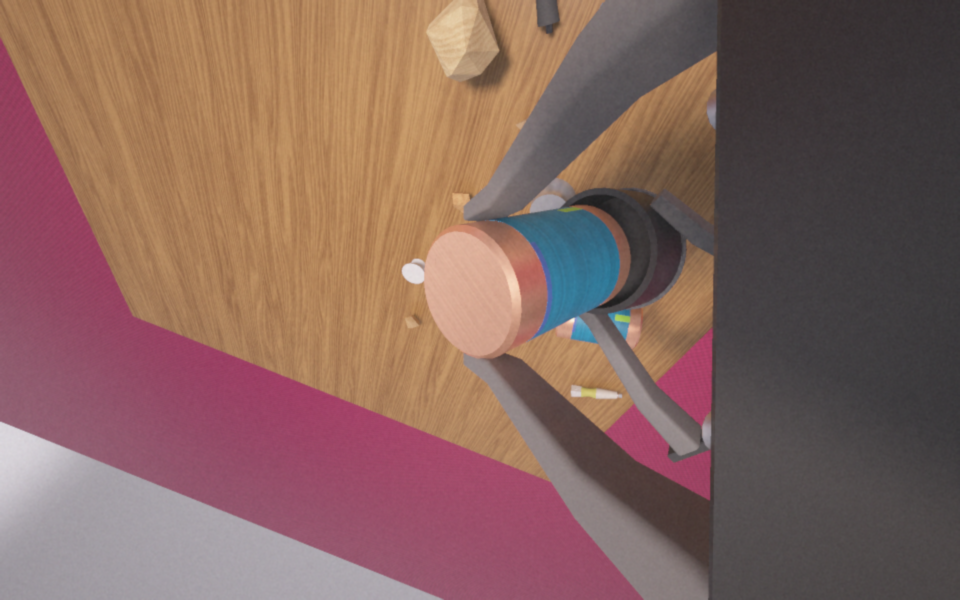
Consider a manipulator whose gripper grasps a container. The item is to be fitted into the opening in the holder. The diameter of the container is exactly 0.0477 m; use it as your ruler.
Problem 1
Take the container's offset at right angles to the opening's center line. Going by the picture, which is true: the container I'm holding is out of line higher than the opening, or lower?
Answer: lower
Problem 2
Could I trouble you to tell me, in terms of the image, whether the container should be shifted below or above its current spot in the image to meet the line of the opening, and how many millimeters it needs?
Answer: Above, 1.3 mm
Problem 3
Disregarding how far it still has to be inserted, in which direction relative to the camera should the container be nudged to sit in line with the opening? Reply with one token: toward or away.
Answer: toward
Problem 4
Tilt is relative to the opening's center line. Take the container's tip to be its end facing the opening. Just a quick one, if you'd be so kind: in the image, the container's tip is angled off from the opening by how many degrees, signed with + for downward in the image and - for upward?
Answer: -6.8°
